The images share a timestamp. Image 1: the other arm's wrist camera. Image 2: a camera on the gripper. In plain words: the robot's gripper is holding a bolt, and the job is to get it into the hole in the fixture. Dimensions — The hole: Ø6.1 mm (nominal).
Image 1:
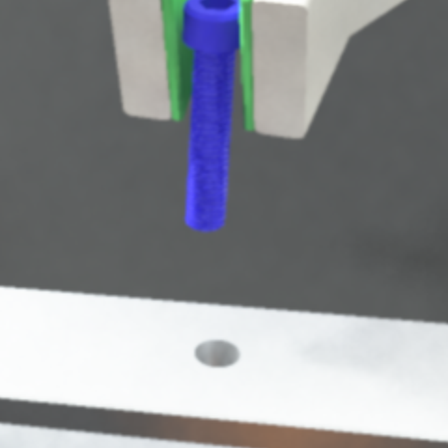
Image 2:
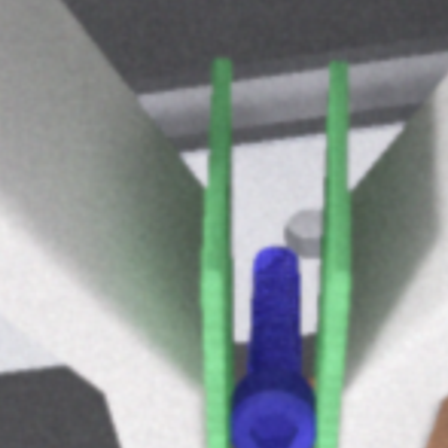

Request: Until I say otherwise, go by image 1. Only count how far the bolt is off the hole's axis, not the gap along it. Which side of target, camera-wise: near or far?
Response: Far.
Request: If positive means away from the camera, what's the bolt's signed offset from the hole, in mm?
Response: +5.7 mm
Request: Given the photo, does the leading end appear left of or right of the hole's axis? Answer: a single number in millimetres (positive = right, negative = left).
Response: -2.6
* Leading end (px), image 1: [205, 221]
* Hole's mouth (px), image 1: [217, 353]
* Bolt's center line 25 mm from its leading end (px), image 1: [215, 41]
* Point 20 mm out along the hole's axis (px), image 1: [225, 226]
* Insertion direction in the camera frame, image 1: [0.05, 0.78, 0.62]
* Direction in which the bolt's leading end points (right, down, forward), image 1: [0.05, 0.78, 0.62]
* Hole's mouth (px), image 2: [311, 234]
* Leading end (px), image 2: [276, 265]
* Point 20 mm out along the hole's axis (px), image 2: [312, 327]
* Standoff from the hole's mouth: 16.9 mm
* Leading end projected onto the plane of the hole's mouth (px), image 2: [278, 190]
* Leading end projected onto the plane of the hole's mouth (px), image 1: [199, 326]
